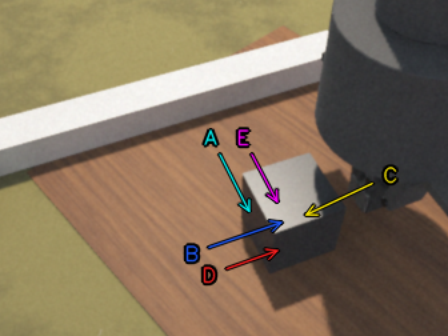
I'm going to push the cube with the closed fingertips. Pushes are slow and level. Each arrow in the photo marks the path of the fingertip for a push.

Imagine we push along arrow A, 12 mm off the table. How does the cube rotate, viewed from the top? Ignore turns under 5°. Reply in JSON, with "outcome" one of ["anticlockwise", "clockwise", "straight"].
{"outcome": "anticlockwise"}
